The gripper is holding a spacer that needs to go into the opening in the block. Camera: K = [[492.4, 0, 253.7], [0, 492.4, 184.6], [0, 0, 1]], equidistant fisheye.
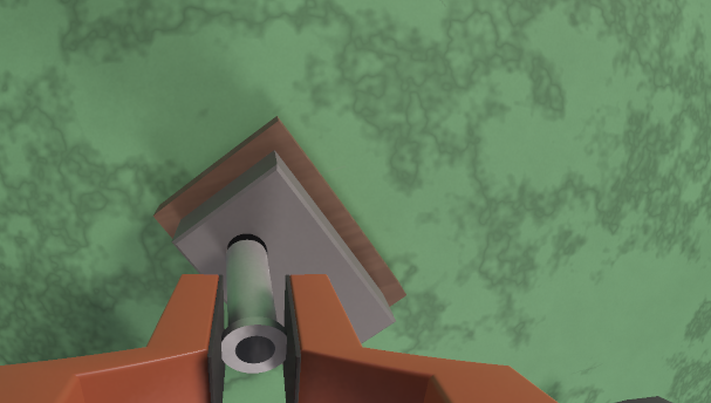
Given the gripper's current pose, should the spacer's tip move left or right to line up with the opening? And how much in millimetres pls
0.1 mm right
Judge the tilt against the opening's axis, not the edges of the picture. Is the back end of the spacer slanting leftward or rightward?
It slants rightward.
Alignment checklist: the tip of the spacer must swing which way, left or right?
right
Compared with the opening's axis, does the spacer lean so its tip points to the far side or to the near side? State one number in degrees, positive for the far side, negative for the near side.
-11
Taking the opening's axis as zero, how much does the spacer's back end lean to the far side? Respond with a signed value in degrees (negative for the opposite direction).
11
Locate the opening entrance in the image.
[246, 252]
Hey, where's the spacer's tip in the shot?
[246, 257]
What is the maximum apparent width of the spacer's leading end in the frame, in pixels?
41
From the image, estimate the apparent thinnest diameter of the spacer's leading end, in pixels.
33
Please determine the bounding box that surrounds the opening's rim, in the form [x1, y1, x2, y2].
[225, 233, 267, 271]
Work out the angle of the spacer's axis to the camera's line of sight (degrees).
35
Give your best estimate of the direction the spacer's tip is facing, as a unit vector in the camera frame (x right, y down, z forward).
[-0.07, -0.45, 0.89]
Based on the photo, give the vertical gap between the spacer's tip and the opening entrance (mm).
2.3
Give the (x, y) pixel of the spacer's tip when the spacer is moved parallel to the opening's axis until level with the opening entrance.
[246, 252]
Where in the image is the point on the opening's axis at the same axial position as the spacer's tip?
[246, 257]
